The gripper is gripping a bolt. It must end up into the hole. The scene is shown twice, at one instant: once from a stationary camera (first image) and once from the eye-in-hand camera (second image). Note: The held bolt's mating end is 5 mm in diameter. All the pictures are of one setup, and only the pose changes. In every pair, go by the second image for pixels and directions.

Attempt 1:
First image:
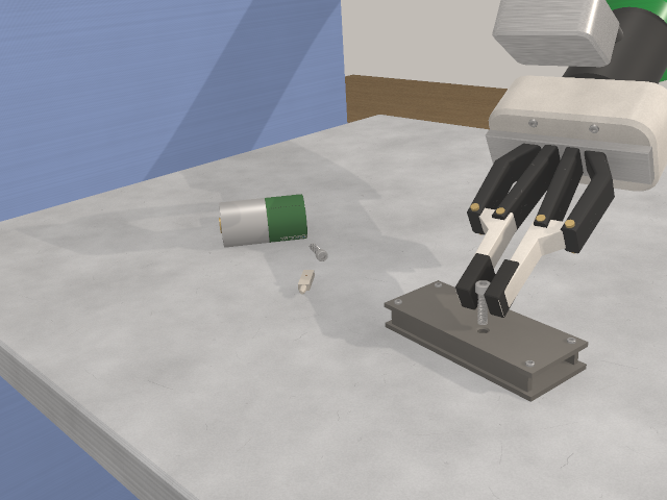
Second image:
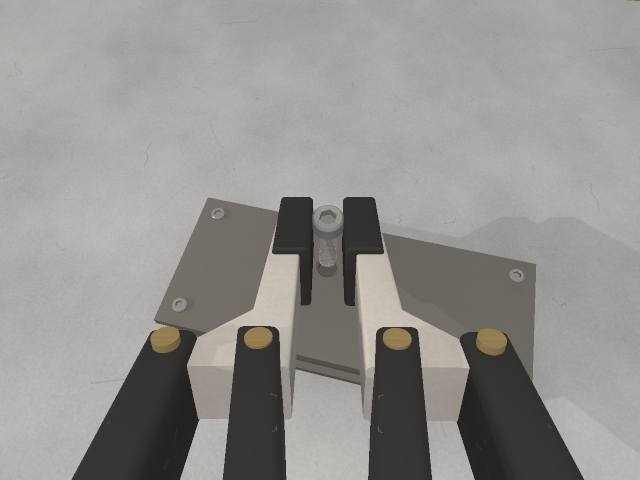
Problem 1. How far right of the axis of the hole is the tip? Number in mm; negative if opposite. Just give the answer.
0
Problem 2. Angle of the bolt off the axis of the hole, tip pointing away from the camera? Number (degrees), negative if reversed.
0
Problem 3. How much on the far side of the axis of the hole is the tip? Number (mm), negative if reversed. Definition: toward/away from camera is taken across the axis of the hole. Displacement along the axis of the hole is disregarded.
0
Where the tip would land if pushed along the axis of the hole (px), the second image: (327, 266)
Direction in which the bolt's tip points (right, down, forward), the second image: [0.01, 0.51, 0.86]

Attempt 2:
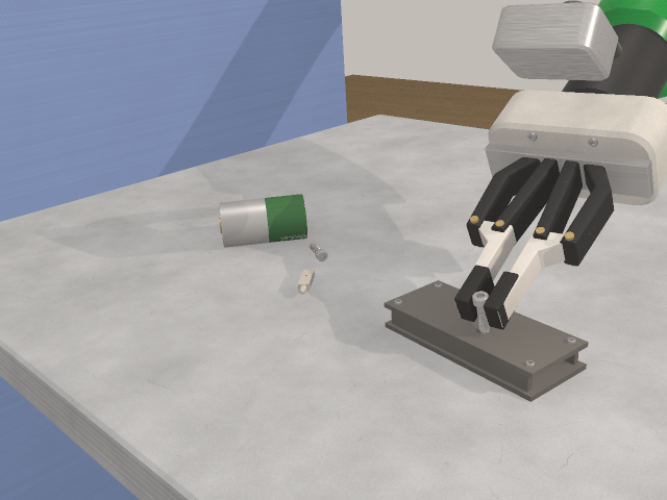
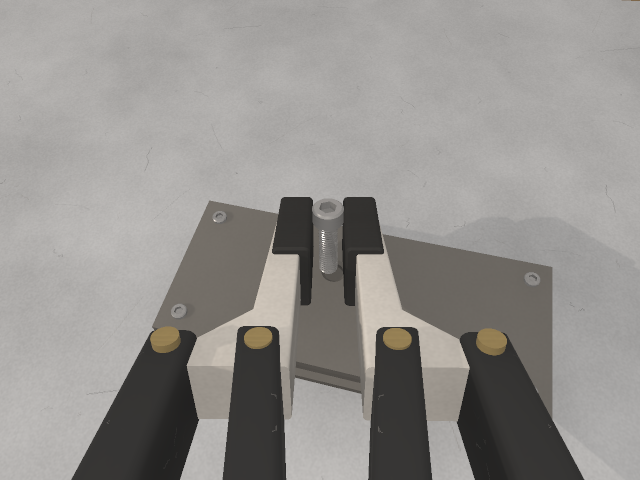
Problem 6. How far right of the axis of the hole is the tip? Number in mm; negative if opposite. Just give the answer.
-1
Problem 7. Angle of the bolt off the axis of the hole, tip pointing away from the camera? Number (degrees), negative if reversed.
-13
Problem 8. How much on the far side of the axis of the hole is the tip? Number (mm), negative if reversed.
1
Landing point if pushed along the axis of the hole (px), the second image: (328, 268)
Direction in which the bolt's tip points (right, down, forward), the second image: [0.02, 0.71, 0.71]

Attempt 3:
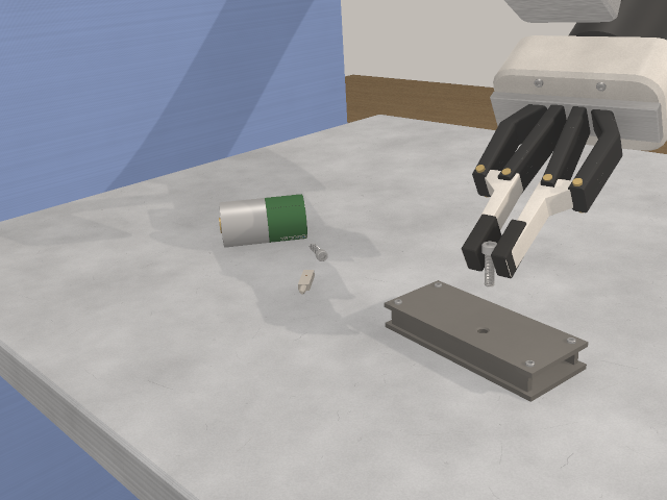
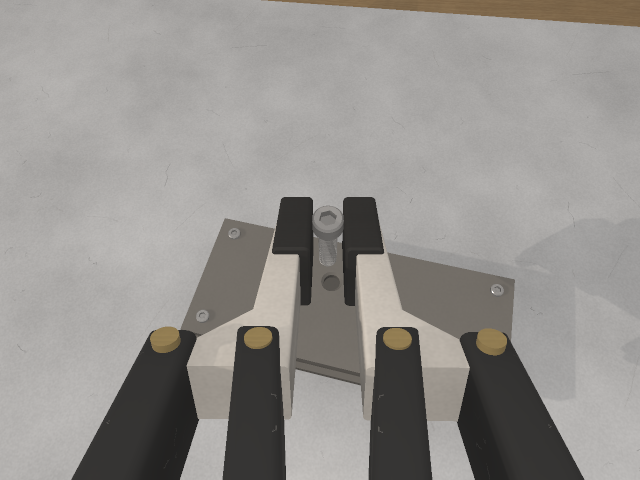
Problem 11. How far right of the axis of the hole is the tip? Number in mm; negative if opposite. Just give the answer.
-1
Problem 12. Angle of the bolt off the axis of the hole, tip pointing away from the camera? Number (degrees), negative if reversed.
0
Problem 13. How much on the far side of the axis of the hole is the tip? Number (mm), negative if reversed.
-4
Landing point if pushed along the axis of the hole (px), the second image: (327, 292)
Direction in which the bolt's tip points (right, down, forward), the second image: [0.01, 0.48, 0.87]
